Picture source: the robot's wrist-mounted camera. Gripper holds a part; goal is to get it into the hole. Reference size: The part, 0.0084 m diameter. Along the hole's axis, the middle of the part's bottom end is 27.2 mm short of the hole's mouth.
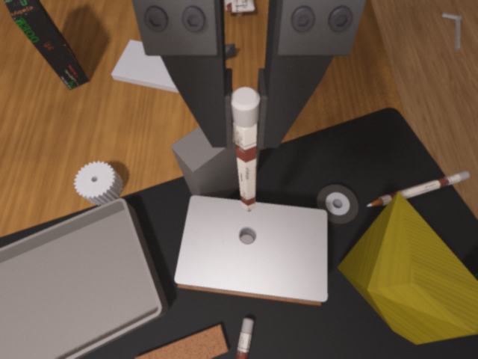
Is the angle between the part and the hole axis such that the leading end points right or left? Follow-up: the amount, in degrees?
Right, 2°
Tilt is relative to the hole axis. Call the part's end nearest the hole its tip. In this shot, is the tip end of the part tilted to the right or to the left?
It's tilted to the right.
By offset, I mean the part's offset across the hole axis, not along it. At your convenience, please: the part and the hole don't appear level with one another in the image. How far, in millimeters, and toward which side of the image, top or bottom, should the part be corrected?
Toward the bottom, 9 mm
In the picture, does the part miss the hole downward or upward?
It misses upward in the picture.
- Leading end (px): (248, 211)
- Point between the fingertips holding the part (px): (244, 133)
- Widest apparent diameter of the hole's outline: 15 px
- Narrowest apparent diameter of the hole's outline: 15 px
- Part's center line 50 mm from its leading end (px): (247, 178)
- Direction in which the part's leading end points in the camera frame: [0.04, 0.41, 0.91]
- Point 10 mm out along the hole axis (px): (247, 232)
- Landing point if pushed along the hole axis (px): (247, 222)
